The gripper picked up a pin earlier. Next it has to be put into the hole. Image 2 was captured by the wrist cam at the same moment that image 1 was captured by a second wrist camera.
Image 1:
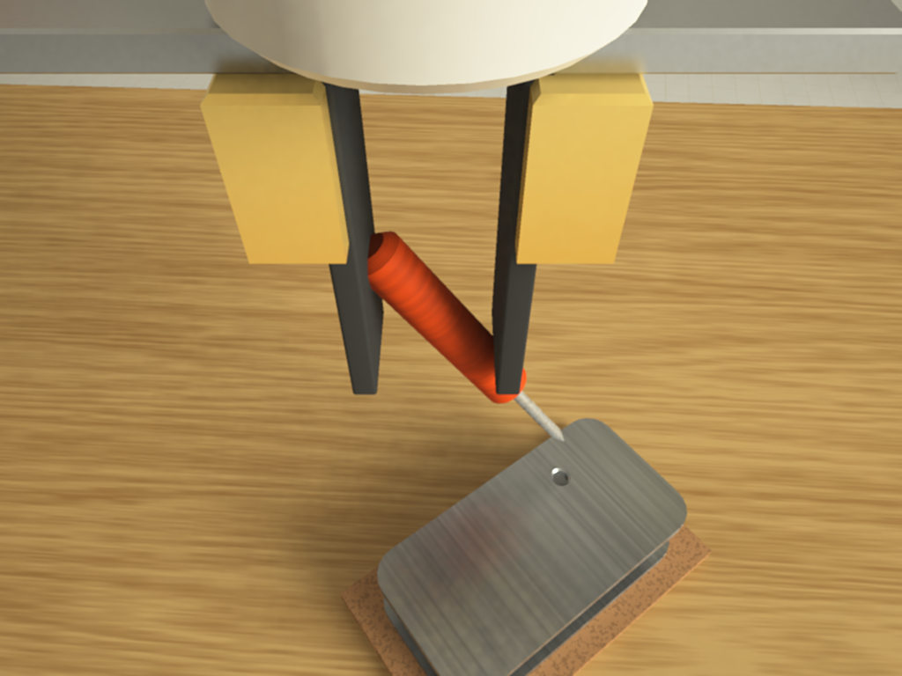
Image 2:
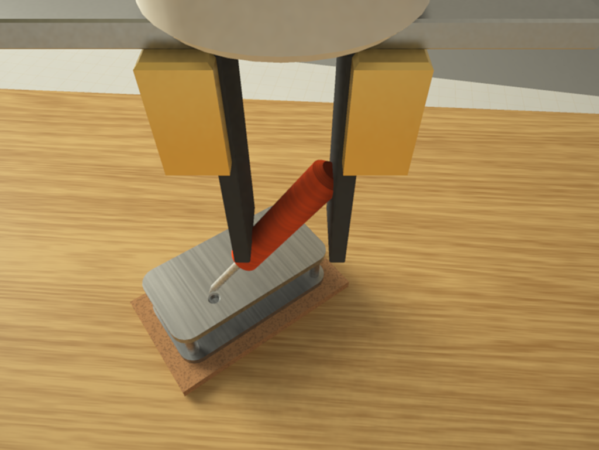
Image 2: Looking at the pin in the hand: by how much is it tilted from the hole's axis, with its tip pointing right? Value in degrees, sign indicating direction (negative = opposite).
-31
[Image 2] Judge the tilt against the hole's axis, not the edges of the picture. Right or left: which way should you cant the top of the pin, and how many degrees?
Left, 31 degrees
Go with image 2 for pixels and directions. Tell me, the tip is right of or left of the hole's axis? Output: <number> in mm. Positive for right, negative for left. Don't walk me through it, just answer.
-1.3
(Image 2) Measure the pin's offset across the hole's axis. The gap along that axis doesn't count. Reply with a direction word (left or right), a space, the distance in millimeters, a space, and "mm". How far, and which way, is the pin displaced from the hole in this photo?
left 1.3 mm
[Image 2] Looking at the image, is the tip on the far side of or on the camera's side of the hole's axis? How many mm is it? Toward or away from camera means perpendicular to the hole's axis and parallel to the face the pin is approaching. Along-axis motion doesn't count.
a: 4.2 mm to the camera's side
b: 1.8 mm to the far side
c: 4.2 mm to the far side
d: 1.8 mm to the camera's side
a
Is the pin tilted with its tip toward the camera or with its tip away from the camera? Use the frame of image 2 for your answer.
It's tilted 14° with its tip away from the camera.
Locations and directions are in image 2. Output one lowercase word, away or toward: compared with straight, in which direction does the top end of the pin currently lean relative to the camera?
toward
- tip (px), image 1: (563, 440)
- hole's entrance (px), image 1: (560, 476)
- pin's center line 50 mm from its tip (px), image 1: (457, 334)
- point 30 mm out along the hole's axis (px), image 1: (575, 415)
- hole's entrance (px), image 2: (214, 298)
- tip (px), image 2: (209, 292)
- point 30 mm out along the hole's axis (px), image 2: (203, 255)
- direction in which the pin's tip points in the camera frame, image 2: [-0.56, 0.52, 0.65]
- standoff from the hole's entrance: 11.4 mm
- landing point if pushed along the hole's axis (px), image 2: (213, 307)
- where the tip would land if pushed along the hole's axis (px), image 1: (558, 462)
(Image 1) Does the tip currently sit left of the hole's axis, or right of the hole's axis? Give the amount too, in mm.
left, 1.5 mm
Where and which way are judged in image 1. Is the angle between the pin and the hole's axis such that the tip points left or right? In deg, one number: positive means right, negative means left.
+32
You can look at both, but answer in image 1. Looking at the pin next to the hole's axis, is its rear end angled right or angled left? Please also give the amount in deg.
left, 32 degrees
